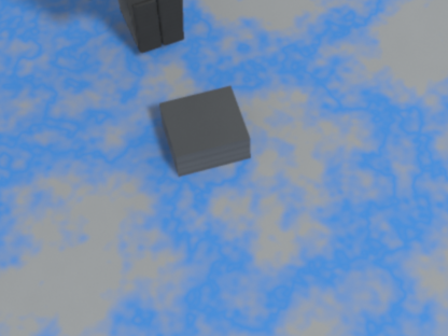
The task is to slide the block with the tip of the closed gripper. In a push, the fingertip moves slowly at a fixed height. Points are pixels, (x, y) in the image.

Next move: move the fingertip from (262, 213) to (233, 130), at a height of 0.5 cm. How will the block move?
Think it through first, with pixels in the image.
In the image, it goes mostly up.
The center of mass is at (204, 130).
The push's line passes right of the center of mass.
Pushing up, right of the center of mass, turns it counterclockwise.
Answer: It slides, and turns counterclockwise by about 25° (seen from above).
